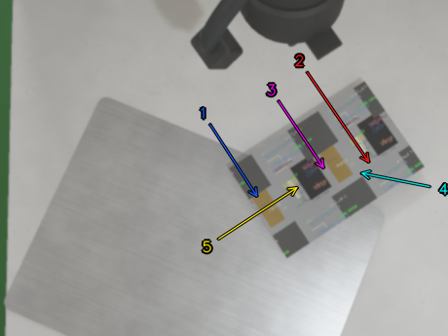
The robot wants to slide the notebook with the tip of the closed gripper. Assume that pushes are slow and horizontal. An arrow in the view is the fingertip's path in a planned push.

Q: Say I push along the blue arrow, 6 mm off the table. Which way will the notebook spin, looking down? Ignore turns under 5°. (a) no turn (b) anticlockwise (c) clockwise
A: b
